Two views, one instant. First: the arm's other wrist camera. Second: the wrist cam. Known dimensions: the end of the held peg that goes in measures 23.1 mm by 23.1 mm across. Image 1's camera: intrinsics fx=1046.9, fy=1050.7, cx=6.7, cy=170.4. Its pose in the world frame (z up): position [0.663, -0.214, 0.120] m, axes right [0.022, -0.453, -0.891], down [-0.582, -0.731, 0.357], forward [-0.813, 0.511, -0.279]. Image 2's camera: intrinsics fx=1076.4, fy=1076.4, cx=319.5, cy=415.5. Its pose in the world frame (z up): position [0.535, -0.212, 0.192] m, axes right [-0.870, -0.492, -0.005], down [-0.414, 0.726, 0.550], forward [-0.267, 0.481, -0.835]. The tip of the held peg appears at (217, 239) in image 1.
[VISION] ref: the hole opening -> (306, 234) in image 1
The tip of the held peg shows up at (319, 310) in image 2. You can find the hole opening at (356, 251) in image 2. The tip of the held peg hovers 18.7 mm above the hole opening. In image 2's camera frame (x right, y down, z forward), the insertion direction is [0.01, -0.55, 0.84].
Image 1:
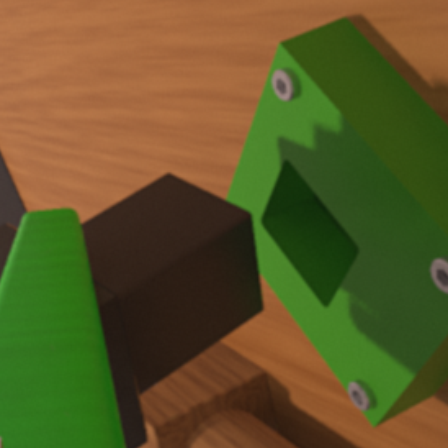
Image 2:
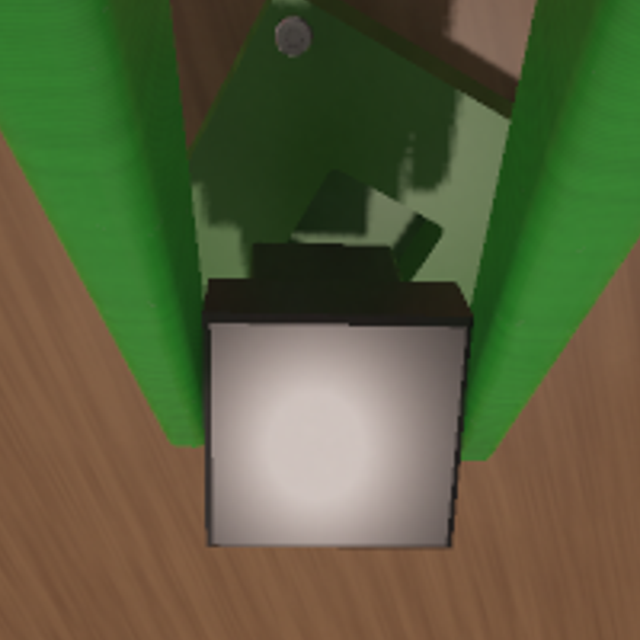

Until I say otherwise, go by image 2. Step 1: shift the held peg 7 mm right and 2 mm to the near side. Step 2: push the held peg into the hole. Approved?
No. Tilt the held peg's rear end 3 deg left and 8 deg to the far side, pivoting on its tip. Twist it 28 deg clockwise, as seen from its rear end. Then make that move, and guide it straight in.
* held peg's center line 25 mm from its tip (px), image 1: (115, 303)
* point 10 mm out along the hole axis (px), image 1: (264, 254)
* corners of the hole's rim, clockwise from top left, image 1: (285, 156), (361, 249), (326, 310), (259, 222)
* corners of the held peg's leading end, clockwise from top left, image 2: (254, 245), (388, 248), (380, 371), (253, 369)
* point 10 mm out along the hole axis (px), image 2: (357, 276)
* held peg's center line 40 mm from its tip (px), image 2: (331, 411)
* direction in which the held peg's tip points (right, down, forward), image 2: [-0.04, -0.42, 0.91]
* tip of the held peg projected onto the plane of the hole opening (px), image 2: (320, 261)
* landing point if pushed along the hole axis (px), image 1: (297, 202)
